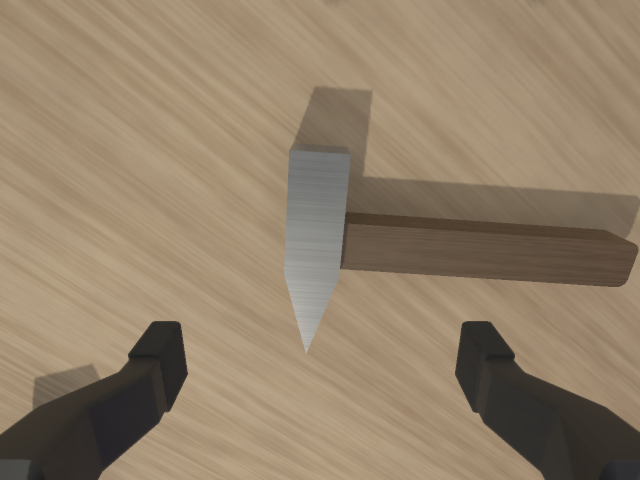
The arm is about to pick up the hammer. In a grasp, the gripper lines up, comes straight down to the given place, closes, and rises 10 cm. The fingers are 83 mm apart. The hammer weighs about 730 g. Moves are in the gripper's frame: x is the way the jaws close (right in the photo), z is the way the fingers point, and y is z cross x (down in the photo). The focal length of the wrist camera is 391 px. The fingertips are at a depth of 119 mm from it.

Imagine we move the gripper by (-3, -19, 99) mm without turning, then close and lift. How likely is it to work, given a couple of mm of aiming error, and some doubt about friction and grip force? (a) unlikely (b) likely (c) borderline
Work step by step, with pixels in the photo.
Open fingertips: (236, 203) and (393, 203)
Their height above the table: 26 mm
Way in: clear.
The fingers overlap it by 5 mm from their tips.
Width at the pads: 31 mm
Once gripped, the pads press on it head-on.
Weight: about 730 g
Center of mass: (328, 234), 22 mm horizontally from the middle of where it's gripped
The pads can hold that.
Answer: b
